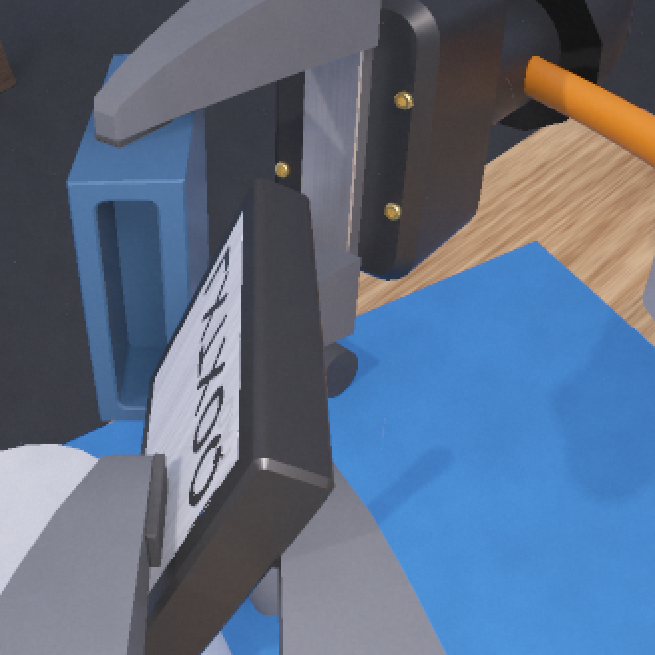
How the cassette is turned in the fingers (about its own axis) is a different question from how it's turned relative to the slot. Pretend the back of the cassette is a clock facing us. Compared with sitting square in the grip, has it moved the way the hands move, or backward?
It has moved the way the hands move, 25°.
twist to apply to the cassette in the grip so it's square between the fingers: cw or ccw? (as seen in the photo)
ccw
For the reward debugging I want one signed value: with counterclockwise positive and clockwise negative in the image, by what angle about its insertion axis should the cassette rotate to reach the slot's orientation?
25°
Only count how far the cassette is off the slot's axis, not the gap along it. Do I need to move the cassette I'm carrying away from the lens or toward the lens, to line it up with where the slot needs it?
I need to move it away from the lens.
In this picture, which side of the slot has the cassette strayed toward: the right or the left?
It has strayed toward the right.
